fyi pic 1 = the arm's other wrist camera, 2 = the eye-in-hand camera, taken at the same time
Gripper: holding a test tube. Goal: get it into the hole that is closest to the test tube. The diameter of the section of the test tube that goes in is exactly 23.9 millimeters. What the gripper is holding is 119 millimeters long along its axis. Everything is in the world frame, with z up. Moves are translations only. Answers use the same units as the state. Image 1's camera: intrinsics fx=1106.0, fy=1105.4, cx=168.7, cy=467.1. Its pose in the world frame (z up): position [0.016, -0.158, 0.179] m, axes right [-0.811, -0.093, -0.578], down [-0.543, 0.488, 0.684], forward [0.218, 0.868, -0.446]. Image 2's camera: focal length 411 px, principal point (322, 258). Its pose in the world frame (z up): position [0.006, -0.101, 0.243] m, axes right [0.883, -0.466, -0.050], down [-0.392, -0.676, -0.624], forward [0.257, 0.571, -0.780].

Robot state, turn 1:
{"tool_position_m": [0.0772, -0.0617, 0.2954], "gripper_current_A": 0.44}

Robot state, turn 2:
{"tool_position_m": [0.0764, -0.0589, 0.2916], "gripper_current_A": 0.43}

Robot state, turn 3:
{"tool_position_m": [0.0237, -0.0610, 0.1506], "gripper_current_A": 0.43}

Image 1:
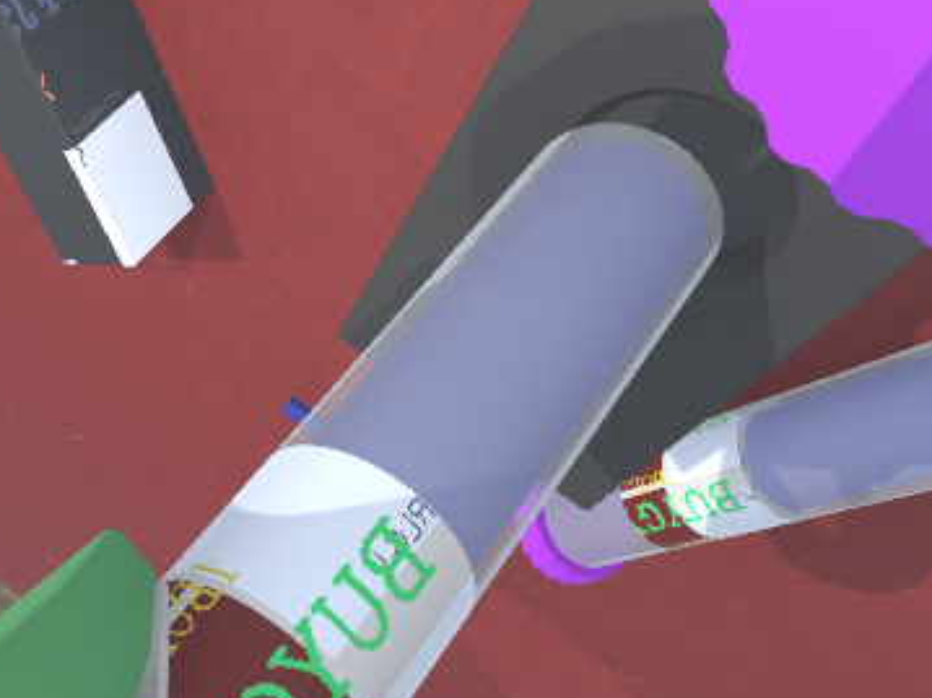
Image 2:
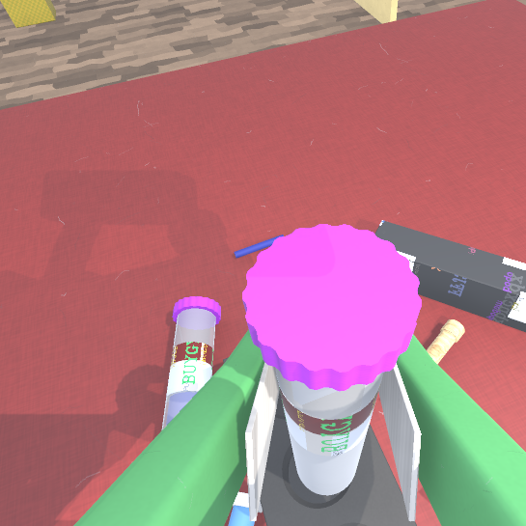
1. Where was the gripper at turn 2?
[0.0764, -0.0589, 0.2916]
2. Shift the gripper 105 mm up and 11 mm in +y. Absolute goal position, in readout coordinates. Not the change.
[0.0237, -0.0500, 0.2556]
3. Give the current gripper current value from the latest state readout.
0.43 A
